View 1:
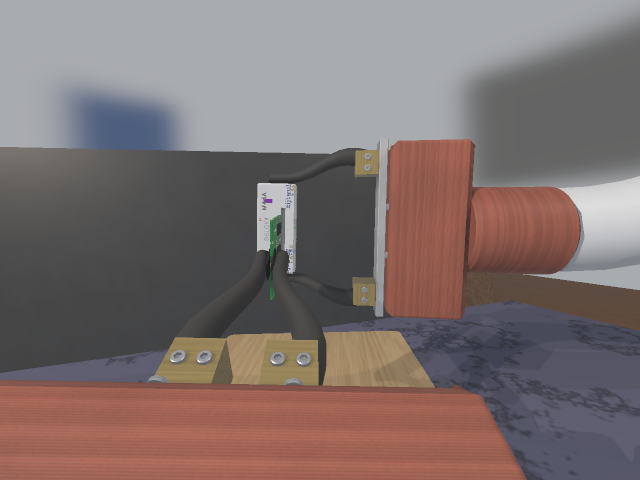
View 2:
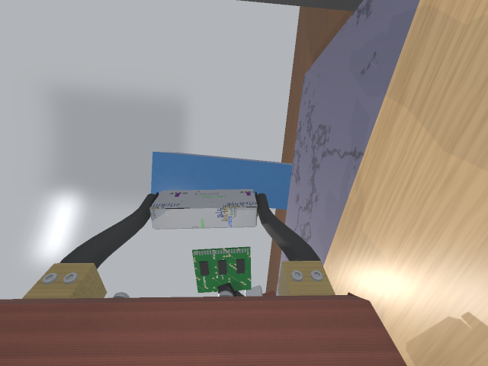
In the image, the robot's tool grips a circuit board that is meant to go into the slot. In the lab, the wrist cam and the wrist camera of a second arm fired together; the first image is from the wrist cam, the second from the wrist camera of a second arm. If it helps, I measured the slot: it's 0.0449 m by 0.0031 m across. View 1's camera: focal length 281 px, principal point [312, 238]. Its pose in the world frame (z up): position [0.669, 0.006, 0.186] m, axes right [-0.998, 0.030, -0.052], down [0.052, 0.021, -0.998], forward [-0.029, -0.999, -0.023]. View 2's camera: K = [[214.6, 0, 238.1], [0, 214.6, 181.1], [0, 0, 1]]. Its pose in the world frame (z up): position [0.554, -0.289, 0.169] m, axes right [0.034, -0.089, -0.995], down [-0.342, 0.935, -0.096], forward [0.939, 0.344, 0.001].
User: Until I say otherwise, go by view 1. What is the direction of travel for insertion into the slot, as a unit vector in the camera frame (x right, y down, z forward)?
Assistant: [-0.01, -0.11, 0.99]

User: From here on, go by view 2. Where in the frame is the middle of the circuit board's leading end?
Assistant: [221, 248]

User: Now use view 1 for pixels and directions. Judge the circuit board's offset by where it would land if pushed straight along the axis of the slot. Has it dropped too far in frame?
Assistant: Yes

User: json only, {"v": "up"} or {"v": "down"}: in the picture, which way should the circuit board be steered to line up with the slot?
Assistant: {"v": "up"}

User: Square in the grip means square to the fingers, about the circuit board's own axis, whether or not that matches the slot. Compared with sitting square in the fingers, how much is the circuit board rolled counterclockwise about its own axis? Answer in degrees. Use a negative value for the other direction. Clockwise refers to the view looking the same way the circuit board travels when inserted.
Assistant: 0.0

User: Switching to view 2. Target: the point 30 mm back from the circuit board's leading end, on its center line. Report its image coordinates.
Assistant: [223, 279]

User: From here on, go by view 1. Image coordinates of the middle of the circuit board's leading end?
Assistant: [279, 246]

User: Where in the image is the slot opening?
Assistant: [282, 237]

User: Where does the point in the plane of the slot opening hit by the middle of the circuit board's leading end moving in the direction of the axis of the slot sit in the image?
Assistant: [283, 242]

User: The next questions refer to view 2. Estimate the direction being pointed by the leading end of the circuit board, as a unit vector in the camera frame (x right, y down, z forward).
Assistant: [-0.04, -0.93, -0.37]

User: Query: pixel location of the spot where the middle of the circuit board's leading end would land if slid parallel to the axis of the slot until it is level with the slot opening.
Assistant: [220, 221]

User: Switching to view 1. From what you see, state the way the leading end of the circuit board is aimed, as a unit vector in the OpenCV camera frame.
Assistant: [-0.01, -0.15, 0.99]

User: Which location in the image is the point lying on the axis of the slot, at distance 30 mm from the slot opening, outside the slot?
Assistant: [278, 242]

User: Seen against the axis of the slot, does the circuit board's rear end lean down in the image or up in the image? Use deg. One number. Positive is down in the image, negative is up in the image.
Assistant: 2.2

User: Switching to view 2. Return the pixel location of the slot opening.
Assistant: [214, 221]

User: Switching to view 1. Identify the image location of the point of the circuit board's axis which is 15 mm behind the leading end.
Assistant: [277, 250]

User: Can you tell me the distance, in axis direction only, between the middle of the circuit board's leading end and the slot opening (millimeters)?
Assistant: 23.4 mm
